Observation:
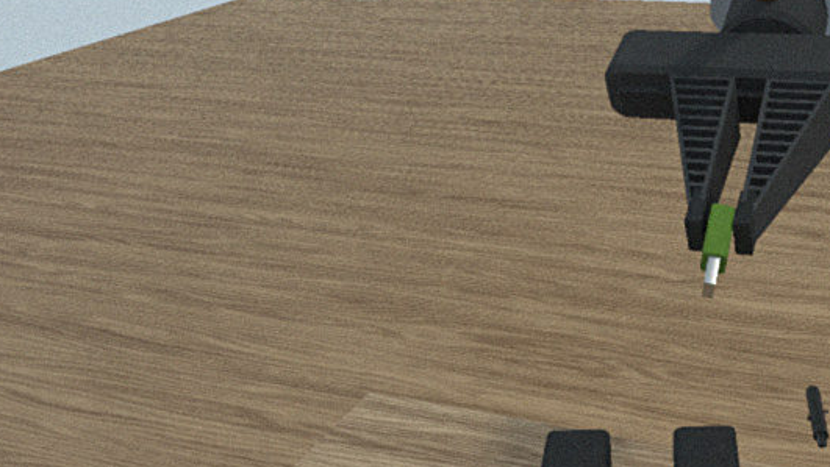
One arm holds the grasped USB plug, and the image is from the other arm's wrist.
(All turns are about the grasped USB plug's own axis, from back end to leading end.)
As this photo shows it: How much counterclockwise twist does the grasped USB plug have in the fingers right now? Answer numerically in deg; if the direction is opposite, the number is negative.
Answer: -13
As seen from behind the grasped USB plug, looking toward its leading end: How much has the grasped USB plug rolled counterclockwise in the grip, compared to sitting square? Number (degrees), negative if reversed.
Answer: 13
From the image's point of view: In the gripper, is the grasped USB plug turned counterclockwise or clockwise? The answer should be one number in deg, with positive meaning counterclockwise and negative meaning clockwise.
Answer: -13
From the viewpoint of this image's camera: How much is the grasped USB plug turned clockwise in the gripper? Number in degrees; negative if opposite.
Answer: 13
